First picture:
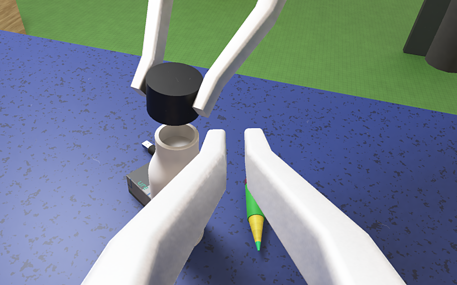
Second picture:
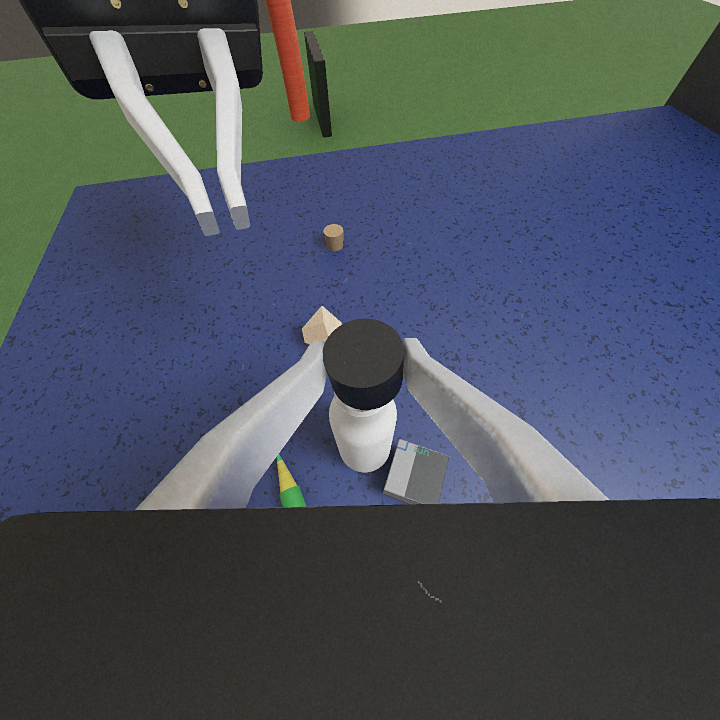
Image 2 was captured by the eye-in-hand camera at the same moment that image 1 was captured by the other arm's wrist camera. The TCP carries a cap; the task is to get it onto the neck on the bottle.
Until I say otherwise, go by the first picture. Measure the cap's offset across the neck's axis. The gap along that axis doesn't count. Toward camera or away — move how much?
3.8 mm toward the camera.
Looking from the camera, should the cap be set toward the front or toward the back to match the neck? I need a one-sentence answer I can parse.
It should be set toward the front.
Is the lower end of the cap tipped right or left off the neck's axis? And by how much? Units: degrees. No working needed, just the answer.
Left, 3 degrees
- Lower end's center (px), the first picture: (173, 108)
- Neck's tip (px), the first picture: (176, 134)
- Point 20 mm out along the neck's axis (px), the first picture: (176, 114)
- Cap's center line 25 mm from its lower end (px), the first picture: (174, 81)
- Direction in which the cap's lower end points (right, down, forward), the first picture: [-0.13, 0.70, 0.70]
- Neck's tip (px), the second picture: (361, 390)
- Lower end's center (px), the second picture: (366, 376)
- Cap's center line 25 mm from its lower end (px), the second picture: (363, 353)
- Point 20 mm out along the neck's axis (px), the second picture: (360, 375)
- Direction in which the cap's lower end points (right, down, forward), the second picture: [0.10, 0.53, 0.84]
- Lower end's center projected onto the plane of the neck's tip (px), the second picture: (367, 393)
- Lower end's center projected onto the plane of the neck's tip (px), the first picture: (174, 131)
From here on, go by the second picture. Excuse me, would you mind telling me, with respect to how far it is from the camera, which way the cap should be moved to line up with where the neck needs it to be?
Farther from the camera
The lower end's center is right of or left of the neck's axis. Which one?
Right
